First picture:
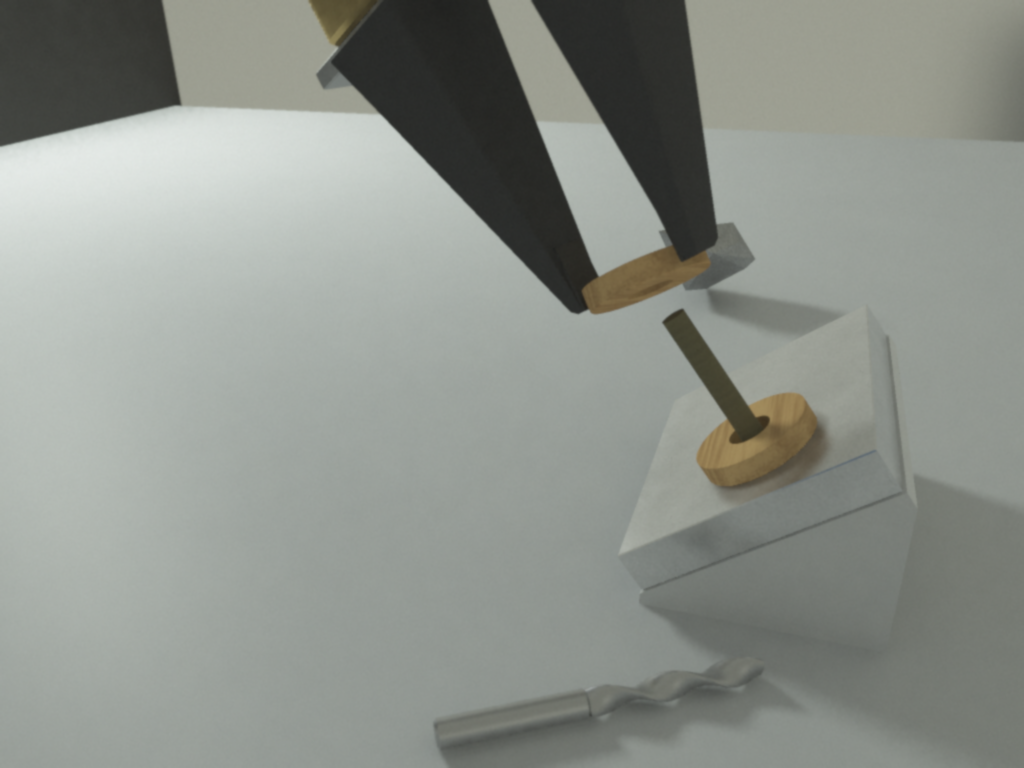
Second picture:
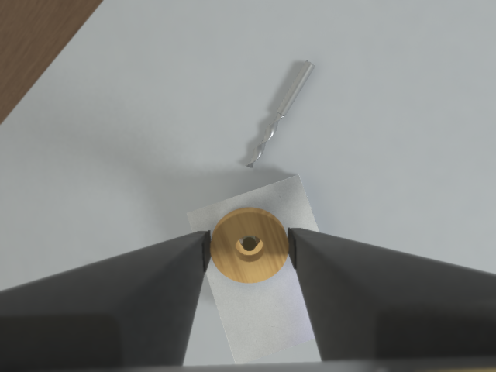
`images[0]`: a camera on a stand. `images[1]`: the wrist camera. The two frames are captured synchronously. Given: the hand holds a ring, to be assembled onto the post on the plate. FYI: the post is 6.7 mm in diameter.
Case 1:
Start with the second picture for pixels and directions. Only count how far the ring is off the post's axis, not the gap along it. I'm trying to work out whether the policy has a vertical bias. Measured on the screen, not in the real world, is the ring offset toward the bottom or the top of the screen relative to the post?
Top

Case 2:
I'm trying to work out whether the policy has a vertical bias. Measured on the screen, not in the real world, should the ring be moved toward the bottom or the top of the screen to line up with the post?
Bottom

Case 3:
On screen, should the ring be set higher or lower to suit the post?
lower

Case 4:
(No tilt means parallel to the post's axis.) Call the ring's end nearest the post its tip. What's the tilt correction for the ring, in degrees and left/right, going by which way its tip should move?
2° right

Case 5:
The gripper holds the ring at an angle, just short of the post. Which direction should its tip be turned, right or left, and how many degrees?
Right, 2 degrees

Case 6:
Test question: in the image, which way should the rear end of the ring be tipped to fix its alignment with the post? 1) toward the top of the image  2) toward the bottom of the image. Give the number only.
1
